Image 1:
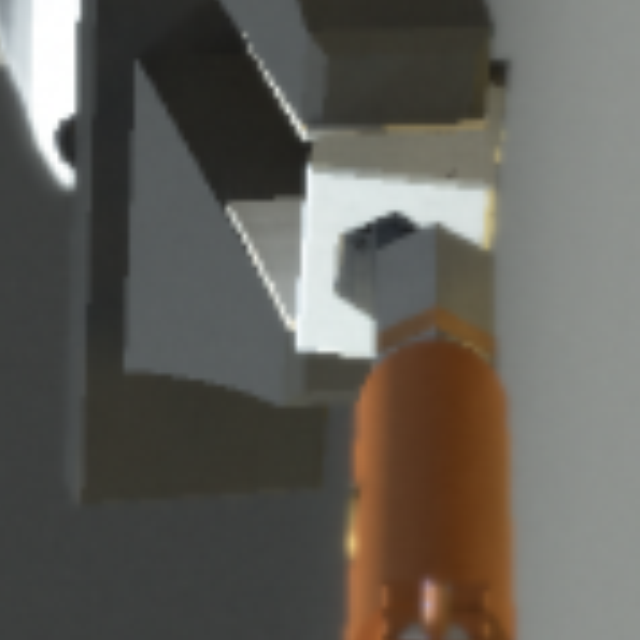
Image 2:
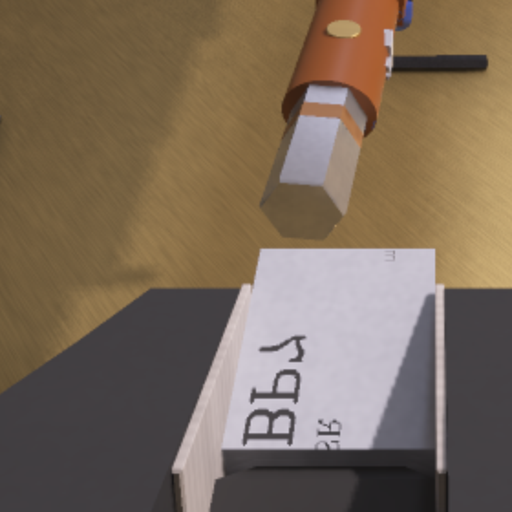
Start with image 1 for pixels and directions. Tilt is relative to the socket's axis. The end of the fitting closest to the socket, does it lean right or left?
It leans left.
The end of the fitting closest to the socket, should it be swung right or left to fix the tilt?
It should be swung right.
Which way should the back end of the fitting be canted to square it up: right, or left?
It should be canted left.
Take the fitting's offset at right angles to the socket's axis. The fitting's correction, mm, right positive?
-2.8 mm
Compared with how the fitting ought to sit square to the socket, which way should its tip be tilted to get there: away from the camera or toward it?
Away from the camera
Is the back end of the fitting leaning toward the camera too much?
No
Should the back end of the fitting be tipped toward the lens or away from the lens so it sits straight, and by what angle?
Toward the lens, 4°
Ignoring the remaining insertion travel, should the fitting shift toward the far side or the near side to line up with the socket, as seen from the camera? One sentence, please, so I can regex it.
It should shift toward the far side.
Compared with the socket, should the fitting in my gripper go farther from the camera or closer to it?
It should go farther from the camera.
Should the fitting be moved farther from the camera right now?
Yes
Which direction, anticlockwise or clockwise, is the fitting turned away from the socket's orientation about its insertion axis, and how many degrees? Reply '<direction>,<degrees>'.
anticlockwise,3
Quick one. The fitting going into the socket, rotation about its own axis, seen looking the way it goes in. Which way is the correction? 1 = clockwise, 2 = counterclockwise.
1
